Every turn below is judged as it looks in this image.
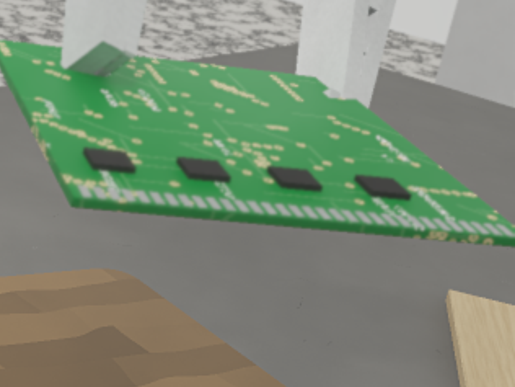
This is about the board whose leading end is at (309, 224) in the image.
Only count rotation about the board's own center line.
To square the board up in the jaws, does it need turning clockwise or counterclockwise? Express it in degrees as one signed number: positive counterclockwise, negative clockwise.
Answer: -20

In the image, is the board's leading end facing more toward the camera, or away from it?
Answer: toward

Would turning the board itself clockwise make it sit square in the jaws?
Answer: yes
